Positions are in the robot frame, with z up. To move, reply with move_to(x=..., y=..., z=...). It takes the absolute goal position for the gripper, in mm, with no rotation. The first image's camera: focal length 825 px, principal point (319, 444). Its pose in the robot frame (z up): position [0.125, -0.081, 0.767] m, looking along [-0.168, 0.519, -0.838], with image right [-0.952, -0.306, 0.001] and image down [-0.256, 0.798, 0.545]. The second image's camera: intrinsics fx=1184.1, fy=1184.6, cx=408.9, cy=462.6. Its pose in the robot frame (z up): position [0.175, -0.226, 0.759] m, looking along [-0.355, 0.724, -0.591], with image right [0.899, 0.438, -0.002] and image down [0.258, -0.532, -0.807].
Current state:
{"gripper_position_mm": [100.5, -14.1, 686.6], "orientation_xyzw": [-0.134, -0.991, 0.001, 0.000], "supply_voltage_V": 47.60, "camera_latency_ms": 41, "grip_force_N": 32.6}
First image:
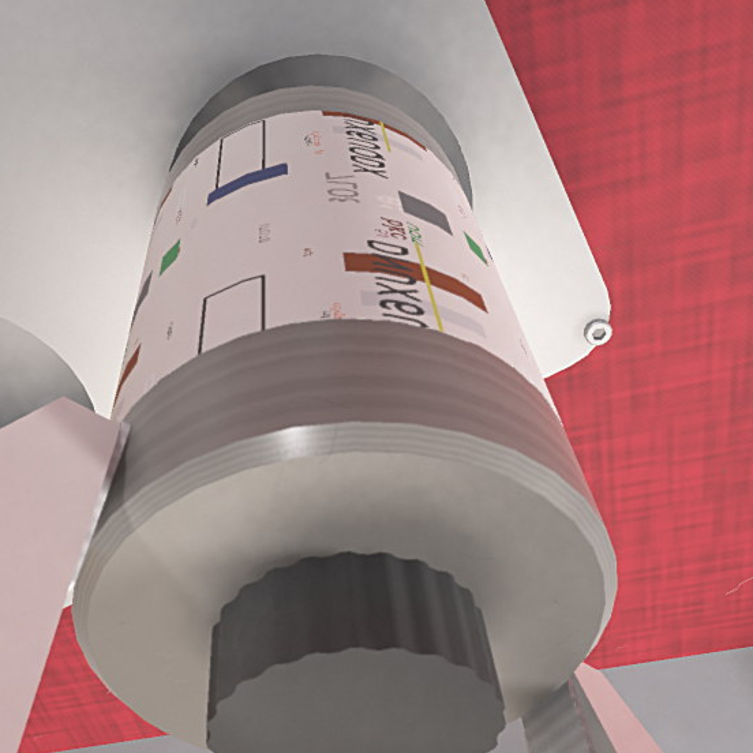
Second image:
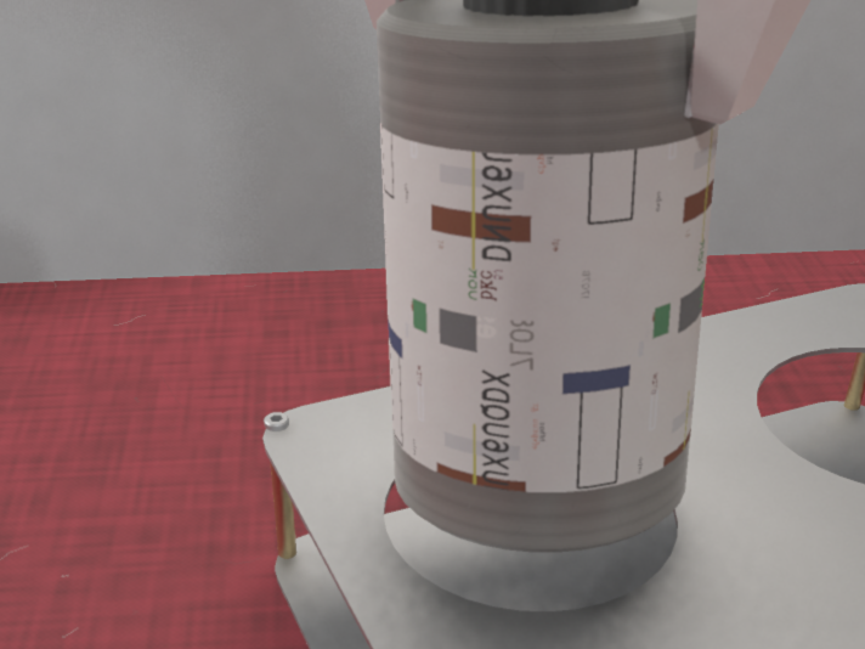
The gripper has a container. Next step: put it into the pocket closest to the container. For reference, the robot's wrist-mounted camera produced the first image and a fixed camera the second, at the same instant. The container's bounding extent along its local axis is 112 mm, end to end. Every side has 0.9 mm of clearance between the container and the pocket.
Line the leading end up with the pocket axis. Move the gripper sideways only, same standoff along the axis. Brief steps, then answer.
Now at [100.5, -14.1, 686.6]
Move by [-0.8, -2.2, 0.0]
x: 100.5 - 0.8 = 99.7
y: -14.1 - 2.2 = -16.3
z: 686.6 + 0.0 = 686.6
Final answer: move_to(x=99.7, y=-16.3, z=686.6)
